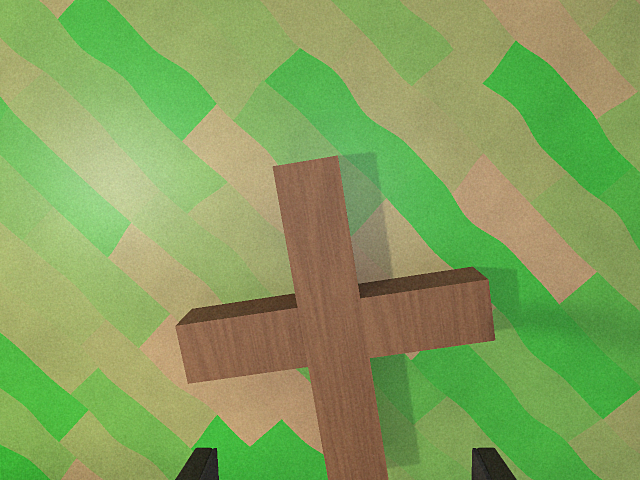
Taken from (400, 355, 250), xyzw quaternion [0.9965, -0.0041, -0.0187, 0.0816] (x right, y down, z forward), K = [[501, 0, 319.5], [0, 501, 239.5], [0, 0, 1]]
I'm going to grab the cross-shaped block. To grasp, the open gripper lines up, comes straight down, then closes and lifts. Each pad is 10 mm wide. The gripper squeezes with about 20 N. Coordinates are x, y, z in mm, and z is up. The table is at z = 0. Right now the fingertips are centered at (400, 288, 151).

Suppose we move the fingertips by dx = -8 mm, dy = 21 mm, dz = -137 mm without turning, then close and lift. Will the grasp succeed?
Yes.
